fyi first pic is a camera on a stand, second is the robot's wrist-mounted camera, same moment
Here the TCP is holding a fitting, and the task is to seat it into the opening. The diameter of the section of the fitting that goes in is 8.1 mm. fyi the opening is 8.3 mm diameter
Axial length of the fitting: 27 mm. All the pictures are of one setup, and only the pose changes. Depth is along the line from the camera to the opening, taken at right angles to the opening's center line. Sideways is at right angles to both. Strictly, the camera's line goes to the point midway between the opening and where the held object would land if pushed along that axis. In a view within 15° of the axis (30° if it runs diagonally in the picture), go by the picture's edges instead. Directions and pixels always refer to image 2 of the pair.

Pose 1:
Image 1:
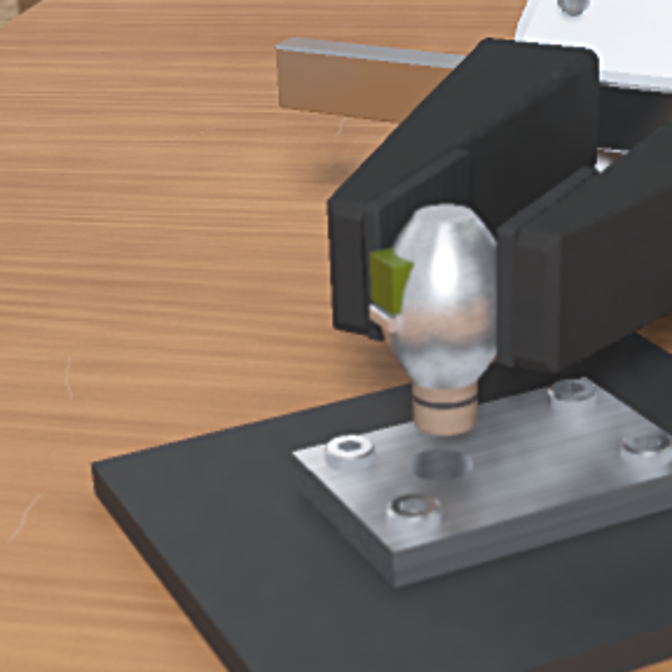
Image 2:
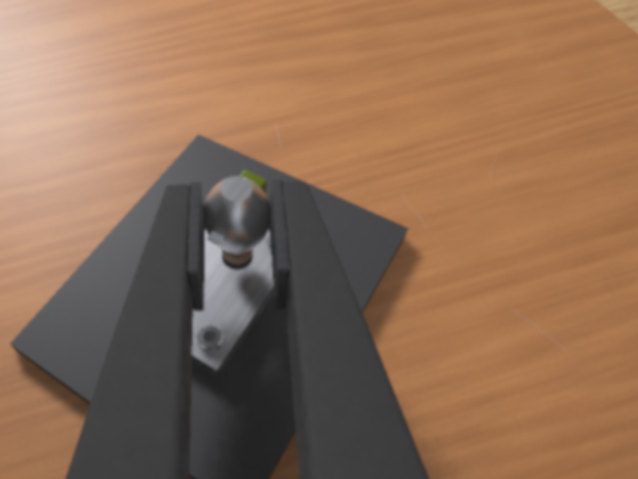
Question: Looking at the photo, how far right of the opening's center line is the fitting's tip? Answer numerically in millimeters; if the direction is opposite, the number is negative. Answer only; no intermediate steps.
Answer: 0.0
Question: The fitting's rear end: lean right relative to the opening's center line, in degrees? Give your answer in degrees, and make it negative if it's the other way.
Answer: 0
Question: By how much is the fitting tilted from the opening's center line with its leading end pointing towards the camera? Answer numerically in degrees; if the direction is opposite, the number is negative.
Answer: -2
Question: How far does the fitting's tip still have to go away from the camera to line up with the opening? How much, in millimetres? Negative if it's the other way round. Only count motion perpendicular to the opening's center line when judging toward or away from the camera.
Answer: 1.6
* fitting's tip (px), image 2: [237, 251]
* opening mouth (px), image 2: [237, 256]

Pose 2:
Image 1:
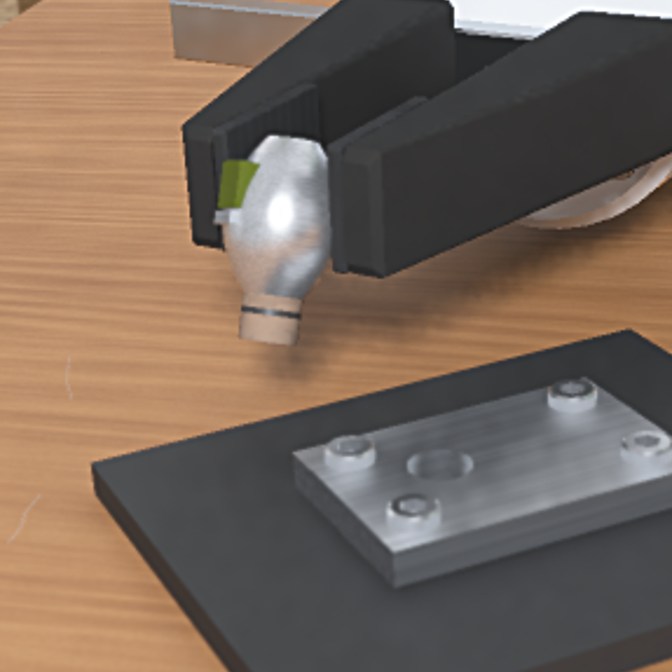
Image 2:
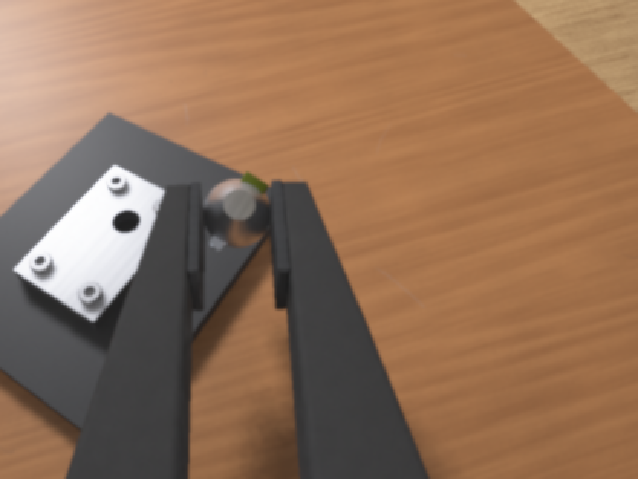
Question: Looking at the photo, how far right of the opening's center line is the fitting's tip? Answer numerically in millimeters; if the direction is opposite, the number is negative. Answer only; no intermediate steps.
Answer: 28.8
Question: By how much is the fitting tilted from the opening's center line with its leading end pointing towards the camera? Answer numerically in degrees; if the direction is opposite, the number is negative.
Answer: -26
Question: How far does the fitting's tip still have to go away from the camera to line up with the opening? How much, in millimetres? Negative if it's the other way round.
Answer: 12.8
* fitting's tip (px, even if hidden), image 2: [233, 224]
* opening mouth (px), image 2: [126, 221]

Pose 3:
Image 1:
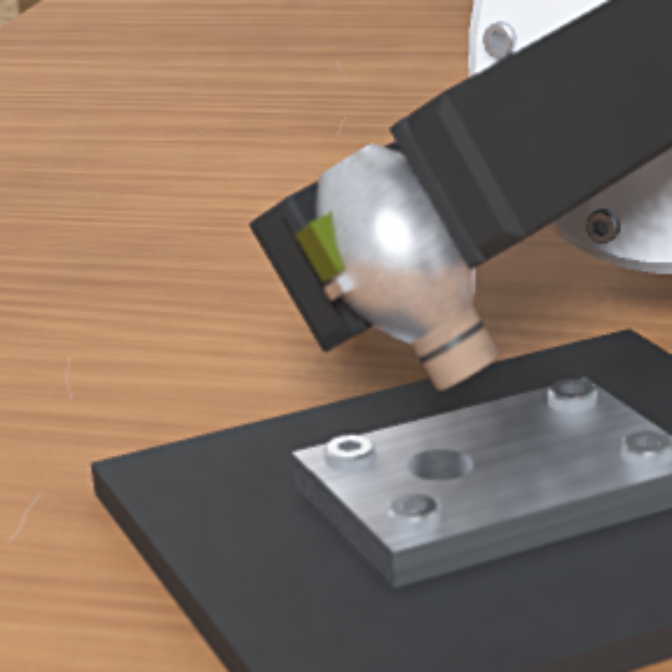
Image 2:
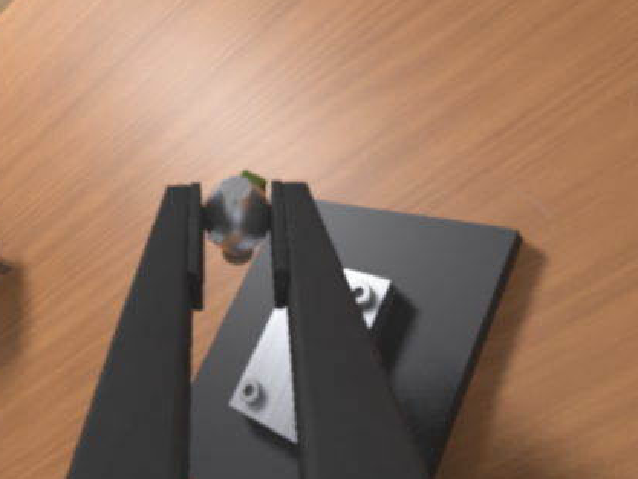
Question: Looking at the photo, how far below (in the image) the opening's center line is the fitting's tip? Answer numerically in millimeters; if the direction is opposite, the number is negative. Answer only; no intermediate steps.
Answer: -0.3
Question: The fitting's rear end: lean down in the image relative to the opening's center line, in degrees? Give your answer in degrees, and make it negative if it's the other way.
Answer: -24
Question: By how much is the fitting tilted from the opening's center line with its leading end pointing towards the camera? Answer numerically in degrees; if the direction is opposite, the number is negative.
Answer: -26
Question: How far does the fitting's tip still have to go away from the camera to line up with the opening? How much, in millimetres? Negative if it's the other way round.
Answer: -18.2
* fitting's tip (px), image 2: [237, 252]
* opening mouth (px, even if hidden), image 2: [324, 321]

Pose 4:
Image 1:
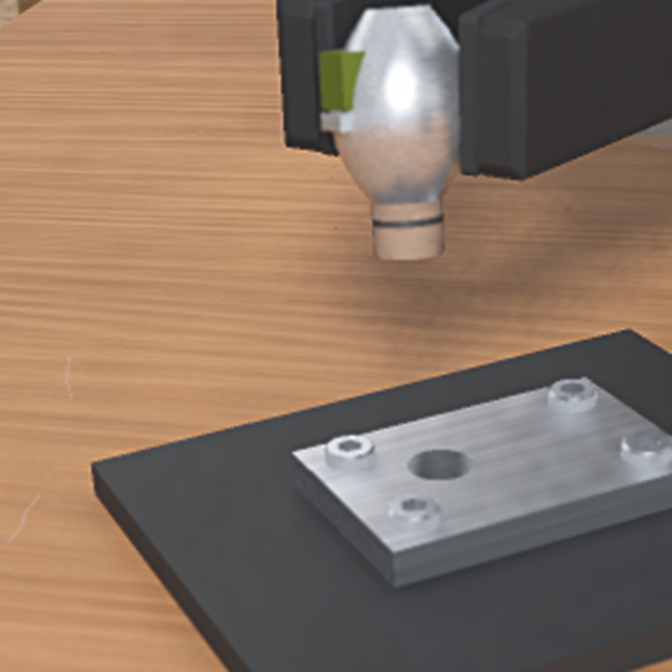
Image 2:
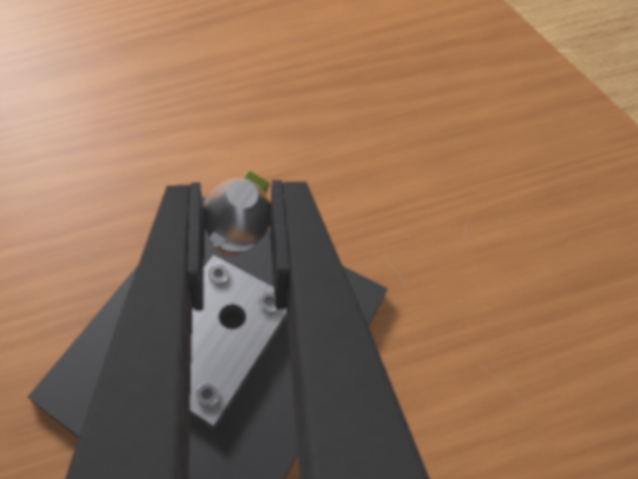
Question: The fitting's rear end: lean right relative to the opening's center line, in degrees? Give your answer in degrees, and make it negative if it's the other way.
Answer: 7
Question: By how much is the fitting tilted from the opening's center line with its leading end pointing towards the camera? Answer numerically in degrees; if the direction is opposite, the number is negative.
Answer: -10
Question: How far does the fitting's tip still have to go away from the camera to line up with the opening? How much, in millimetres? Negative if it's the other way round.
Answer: -6.2
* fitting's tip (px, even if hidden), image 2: [229, 242]
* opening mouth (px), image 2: [232, 316]

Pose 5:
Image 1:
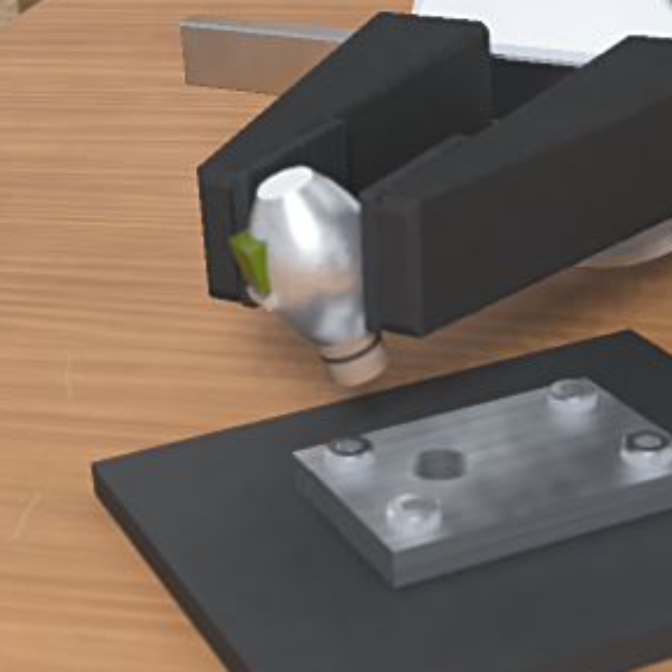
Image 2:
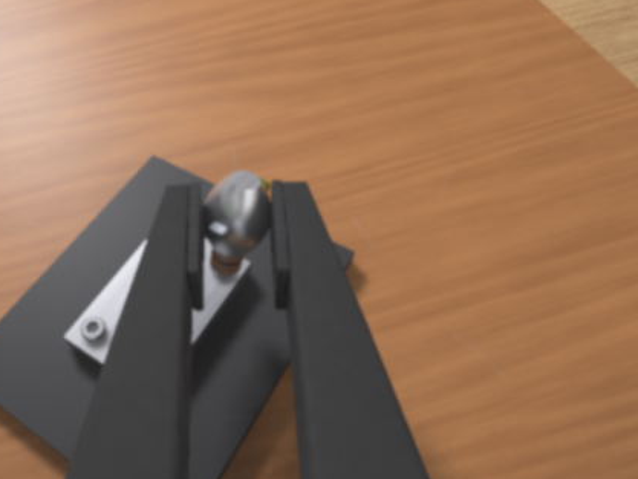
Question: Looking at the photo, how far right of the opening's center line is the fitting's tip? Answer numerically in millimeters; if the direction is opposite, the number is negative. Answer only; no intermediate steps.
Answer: 11.7
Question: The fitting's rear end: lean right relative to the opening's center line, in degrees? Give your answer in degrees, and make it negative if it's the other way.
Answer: 14
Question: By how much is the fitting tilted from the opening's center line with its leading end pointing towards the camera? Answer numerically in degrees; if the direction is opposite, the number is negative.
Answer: 12
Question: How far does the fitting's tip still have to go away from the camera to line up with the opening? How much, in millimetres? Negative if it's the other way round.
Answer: 2.7
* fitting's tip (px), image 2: [225, 264]
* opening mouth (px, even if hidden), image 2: [181, 281]

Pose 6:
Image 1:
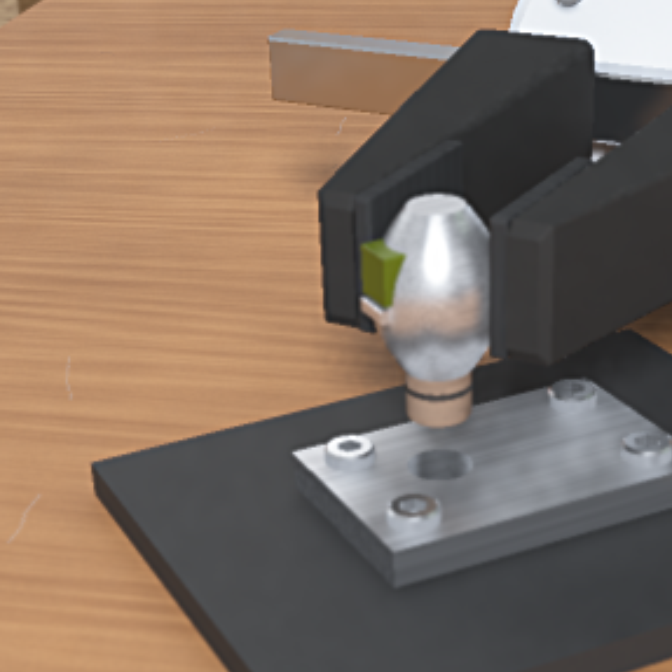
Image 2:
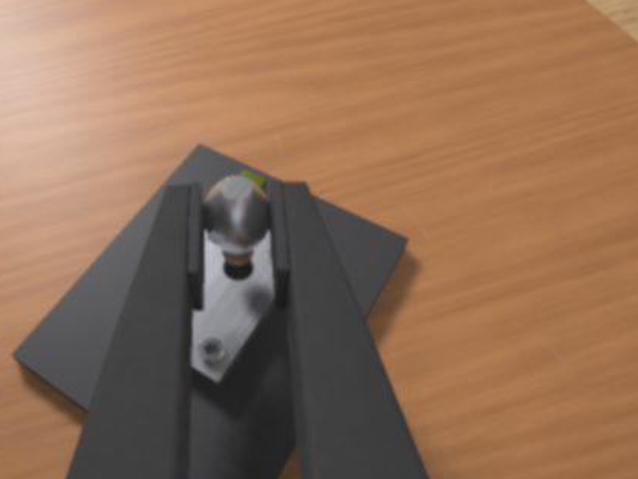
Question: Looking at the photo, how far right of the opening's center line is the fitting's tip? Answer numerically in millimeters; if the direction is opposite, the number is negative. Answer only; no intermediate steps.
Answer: 0.0
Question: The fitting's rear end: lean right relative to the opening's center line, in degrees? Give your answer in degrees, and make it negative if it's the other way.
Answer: 0
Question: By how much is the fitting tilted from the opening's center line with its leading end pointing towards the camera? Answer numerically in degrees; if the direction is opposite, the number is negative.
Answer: 0
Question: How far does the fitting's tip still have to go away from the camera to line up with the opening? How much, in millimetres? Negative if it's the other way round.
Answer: 0.0
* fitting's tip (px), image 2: [237, 252]
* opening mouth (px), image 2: [238, 267]
